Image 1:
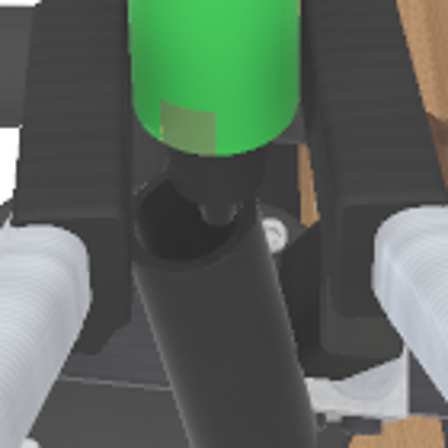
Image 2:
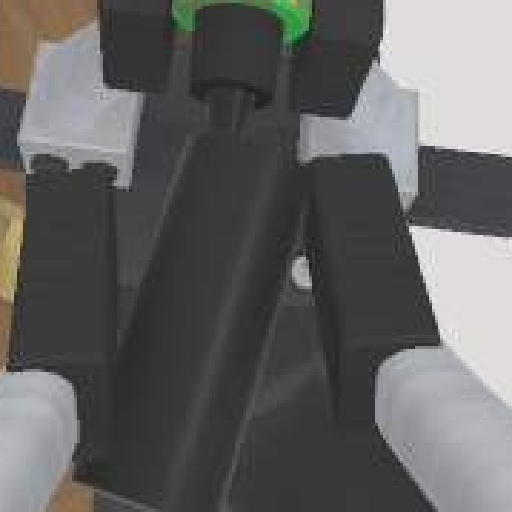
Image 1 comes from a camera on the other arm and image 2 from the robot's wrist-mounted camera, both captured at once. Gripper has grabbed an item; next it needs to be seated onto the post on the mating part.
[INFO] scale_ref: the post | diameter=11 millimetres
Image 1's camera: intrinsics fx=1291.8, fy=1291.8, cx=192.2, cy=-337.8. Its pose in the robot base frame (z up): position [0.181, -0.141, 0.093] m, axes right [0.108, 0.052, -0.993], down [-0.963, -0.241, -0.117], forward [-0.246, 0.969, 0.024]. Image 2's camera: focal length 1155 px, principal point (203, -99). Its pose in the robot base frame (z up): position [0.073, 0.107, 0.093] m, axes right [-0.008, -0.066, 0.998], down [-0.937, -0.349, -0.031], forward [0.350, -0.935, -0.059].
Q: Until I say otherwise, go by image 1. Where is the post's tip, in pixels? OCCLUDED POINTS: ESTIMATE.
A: (218, 213)

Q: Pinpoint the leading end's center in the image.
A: (188, 214)

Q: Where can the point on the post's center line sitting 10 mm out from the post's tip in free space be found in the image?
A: (219, 283)

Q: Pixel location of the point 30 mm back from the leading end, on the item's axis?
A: (244, 402)

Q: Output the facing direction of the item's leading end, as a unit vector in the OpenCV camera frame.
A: [-0.21, -0.89, -0.40]

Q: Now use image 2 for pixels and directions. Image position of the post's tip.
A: (224, 146)

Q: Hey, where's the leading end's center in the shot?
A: (251, 159)

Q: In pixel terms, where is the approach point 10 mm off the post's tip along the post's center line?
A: (213, 235)

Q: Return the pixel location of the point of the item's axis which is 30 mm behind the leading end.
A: (162, 442)

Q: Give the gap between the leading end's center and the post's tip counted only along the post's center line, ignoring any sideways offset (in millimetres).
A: 1.5 mm

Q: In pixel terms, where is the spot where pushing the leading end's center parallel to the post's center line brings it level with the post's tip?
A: (252, 146)

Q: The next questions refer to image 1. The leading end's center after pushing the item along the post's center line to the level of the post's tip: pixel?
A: (188, 204)

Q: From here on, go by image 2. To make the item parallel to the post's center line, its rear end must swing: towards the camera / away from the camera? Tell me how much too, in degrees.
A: away, 1°

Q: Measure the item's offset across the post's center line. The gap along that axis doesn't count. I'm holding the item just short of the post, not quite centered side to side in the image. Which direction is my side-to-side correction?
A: Leftward.

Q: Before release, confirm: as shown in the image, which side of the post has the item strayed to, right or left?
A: Right

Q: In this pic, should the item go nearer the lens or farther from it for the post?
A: Farther

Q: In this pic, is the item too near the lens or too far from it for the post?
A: Too near

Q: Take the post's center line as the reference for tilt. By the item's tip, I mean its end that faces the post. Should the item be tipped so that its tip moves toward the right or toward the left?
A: Its tip should move toward the left.

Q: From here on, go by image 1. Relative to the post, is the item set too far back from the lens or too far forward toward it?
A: Too far back from the lens, 1.4 mm.

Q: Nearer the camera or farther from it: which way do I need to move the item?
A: Nearer the camera.
